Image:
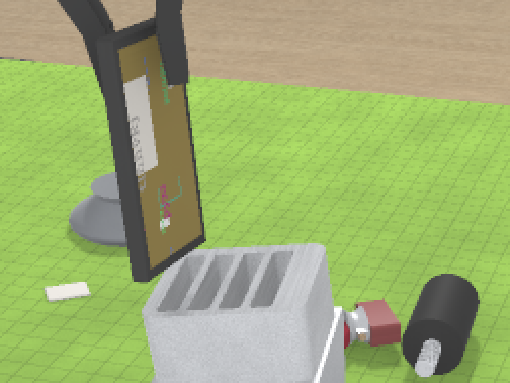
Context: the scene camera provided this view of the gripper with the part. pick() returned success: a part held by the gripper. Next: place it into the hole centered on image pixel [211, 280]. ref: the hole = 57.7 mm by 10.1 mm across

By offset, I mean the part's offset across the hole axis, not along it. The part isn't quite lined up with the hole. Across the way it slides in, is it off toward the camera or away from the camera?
toward
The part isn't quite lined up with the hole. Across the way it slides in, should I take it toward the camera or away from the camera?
away
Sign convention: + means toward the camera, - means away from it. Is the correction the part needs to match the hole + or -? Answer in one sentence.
The correction is -.
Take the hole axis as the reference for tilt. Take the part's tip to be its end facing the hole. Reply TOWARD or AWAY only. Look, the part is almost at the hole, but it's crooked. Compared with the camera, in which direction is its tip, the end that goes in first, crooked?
TOWARD
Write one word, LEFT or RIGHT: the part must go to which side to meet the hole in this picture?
RIGHT
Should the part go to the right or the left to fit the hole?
It should go to the right.
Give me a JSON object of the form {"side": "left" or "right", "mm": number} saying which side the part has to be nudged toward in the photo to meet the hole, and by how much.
{"side": "right", "mm": 16.3}
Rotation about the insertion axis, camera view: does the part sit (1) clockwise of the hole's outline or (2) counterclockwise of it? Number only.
1
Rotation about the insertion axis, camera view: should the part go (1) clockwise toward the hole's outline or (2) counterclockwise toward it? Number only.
2
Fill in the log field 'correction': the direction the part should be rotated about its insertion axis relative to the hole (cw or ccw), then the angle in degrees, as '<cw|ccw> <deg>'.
ccw 12.9
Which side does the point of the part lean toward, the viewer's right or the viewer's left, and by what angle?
The viewer's left, 3.3°
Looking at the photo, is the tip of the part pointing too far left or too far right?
It's pointing too far left.
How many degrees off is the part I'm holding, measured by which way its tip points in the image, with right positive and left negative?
-3.3°
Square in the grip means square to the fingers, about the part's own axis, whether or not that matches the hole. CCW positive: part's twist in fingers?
-26.3°
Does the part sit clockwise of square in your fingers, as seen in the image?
Yes
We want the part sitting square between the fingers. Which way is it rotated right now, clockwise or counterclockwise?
Right now it's rotated clockwise, by 26.3°.
